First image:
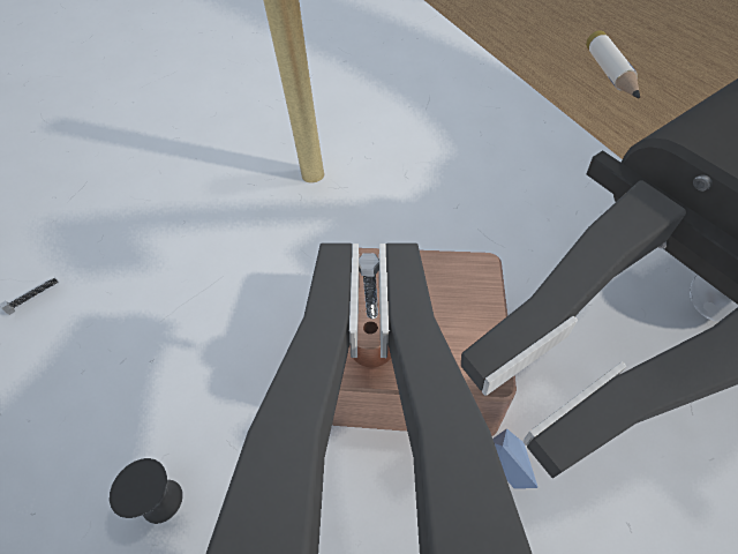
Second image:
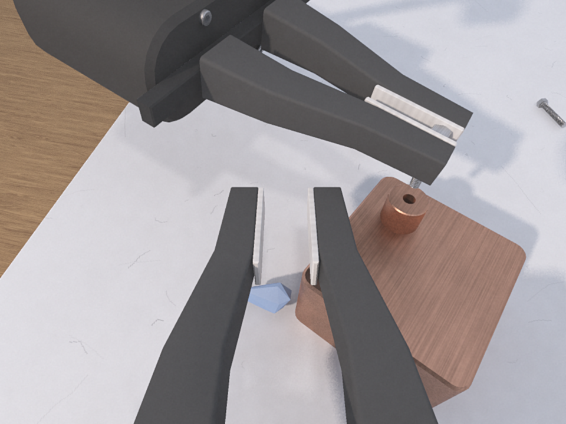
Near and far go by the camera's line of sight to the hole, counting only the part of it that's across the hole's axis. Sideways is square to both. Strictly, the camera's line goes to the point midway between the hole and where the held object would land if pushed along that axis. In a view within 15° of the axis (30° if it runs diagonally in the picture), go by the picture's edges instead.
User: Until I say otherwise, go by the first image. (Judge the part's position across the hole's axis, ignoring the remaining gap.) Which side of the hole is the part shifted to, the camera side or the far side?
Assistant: The camera side, 1 mm.
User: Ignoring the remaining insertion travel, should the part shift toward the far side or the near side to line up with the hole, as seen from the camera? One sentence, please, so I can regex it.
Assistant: It should shift toward the far side.
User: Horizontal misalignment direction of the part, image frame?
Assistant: right
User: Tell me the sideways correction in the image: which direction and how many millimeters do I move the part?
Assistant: Left, 1 mm
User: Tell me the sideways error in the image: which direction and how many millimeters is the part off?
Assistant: Right, 1 mm
